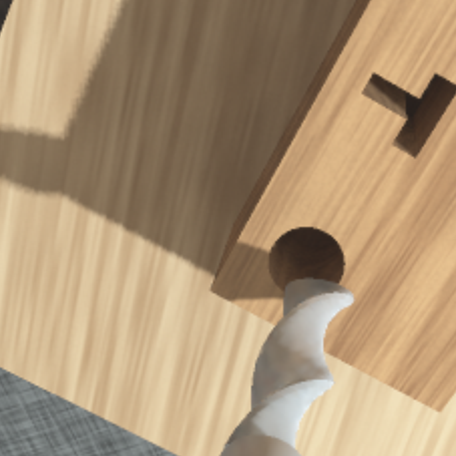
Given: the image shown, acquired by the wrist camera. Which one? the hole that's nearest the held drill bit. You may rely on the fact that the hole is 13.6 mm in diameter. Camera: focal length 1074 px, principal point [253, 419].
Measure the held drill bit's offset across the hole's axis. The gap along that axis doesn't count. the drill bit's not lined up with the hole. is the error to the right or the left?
to the right

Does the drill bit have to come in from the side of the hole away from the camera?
Yes

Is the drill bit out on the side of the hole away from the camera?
Yes

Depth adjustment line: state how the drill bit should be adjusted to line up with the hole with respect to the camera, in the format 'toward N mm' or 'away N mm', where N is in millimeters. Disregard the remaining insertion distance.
toward 4.6 mm

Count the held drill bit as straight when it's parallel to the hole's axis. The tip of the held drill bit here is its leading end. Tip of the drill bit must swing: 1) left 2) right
1

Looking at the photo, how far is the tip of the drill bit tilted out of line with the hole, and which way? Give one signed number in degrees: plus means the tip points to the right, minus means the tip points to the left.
4°

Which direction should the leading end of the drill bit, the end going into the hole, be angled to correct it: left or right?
left
